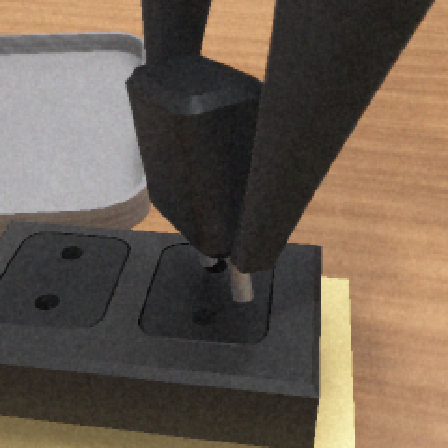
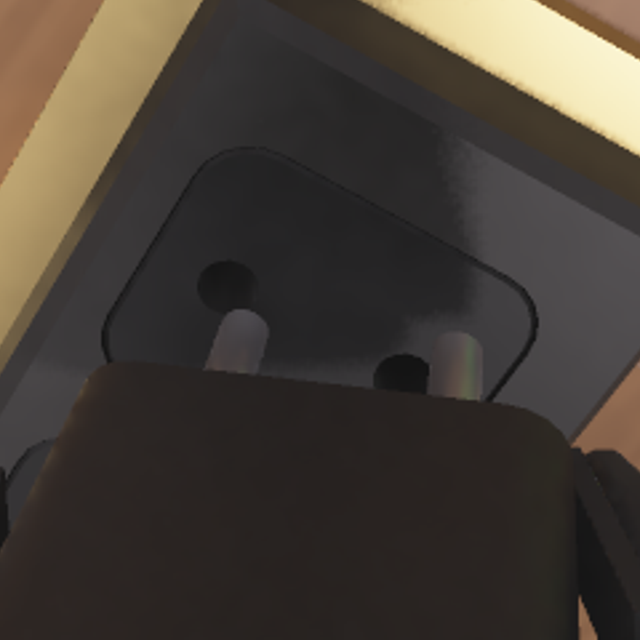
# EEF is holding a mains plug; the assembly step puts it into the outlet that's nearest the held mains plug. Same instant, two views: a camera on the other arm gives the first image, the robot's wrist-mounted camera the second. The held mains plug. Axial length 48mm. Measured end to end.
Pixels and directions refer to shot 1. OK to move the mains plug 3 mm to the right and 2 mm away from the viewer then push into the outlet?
Not yet. That move goes the wrong way. Swing the mains plug's back end 9° to the right and 7° toward the viewer, pivoting on its tip. Twist it 32° clockwise, as seen from its back end. Move the mains plug 3 mm to the left and 2 mm away from the viewer. Then guide it straight in.
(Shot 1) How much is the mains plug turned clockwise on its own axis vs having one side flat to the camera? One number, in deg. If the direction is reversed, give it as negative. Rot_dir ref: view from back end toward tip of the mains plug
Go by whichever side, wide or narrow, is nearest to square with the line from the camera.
-20
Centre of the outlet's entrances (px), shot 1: (210, 289)
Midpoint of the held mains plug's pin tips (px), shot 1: (225, 280)
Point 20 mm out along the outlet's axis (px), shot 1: (210, 217)
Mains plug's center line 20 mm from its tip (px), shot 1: (211, 200)
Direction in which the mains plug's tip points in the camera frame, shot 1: [0.16, 0.89, 0.43]
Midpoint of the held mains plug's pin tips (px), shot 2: (349, 336)
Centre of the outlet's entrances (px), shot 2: (316, 334)
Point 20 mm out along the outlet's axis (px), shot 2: (319, 480)
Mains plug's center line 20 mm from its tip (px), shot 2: (311, 507)
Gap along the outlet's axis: 4 mm
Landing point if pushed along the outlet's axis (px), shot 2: (348, 311)
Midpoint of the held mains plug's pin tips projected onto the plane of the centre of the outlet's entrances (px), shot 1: (225, 294)
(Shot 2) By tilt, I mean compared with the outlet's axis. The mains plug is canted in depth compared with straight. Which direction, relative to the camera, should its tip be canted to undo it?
Away from the camera
